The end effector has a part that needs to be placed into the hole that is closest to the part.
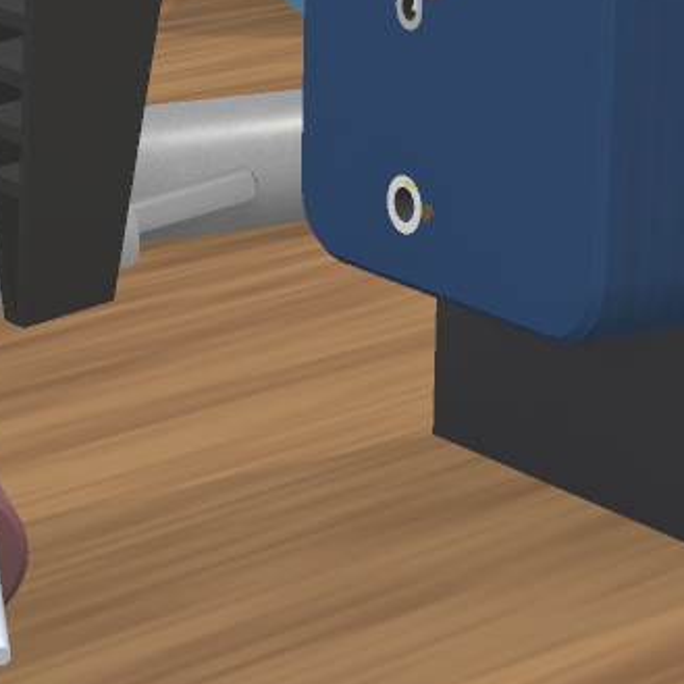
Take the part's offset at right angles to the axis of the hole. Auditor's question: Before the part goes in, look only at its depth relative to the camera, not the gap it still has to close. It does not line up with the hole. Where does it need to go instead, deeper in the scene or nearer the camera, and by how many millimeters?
Deeper in the scene, 1.1 mm
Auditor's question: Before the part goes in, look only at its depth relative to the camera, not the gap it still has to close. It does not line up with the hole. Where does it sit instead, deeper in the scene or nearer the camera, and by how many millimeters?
Nearer the camera, 1.1 mm
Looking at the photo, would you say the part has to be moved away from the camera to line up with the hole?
Yes
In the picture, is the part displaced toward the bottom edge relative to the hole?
No
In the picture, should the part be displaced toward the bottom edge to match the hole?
Yes
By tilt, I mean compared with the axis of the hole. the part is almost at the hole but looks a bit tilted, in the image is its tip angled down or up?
its tip is angled up.
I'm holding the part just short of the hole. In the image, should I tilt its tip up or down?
Down
